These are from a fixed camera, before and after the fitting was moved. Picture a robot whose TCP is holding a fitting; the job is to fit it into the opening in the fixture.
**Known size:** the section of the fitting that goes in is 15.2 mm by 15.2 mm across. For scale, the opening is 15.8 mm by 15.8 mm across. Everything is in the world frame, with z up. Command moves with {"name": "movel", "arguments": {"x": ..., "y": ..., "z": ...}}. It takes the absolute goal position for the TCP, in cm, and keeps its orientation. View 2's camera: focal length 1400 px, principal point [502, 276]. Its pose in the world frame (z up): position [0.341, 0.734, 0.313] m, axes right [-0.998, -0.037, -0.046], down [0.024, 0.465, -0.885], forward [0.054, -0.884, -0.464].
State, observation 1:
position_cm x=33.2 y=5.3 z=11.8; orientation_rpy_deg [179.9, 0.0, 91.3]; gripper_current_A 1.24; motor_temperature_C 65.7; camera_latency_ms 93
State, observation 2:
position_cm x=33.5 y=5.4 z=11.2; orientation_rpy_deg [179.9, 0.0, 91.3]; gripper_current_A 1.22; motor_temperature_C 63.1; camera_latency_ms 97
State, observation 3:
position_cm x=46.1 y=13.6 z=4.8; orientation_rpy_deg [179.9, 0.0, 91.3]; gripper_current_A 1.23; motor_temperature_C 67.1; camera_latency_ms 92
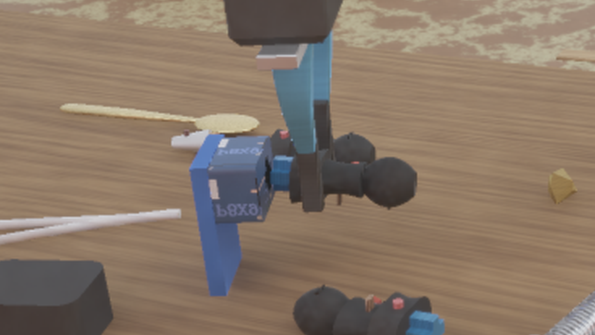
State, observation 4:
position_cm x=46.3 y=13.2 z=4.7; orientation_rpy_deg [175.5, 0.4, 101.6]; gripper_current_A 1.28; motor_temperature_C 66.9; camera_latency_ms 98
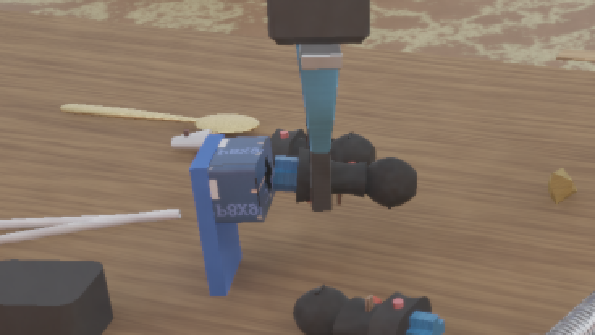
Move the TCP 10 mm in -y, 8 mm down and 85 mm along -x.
{"name": "movel", "arguments": {"x": 37.8, "y": 12.2, "z": 3.9}}
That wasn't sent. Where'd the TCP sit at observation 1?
x=33.2 y=5.3 z=11.8
